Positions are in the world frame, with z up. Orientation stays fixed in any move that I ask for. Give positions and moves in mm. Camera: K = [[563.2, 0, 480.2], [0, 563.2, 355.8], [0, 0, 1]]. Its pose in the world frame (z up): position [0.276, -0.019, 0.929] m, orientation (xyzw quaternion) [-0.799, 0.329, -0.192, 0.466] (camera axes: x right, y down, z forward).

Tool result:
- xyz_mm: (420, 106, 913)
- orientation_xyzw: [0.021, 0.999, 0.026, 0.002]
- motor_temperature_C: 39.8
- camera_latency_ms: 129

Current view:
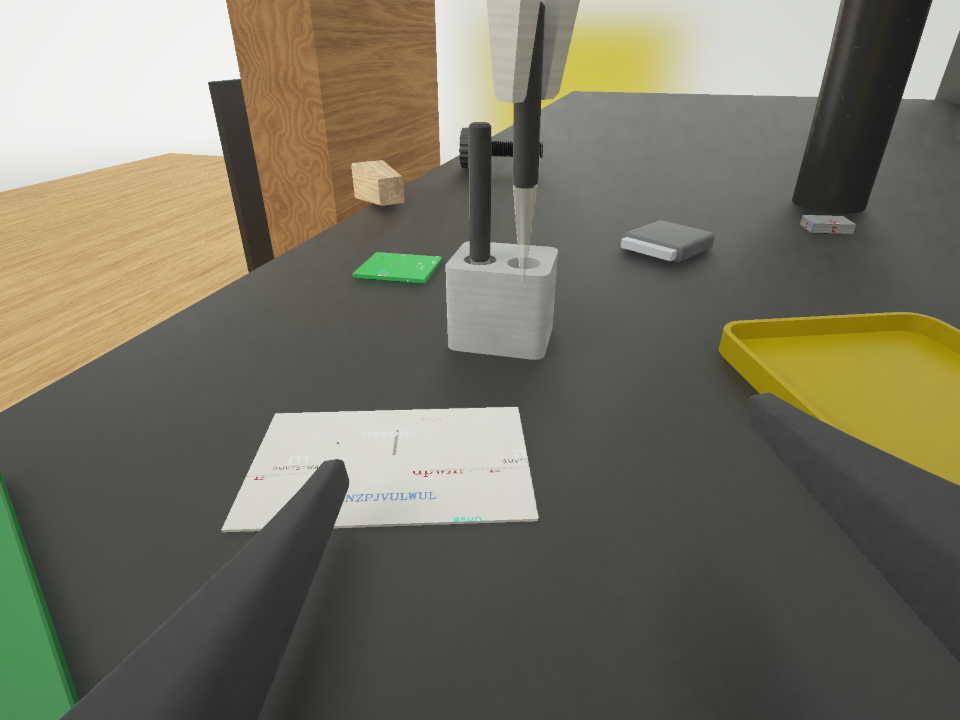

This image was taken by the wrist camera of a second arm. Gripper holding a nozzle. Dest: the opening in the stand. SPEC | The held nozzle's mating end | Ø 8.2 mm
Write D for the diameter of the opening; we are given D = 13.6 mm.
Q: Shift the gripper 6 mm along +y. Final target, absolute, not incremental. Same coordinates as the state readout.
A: (420, 112, 913)
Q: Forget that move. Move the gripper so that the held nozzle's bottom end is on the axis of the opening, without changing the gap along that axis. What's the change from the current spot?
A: (17, 14, 0)
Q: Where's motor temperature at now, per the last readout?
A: 39.8 C
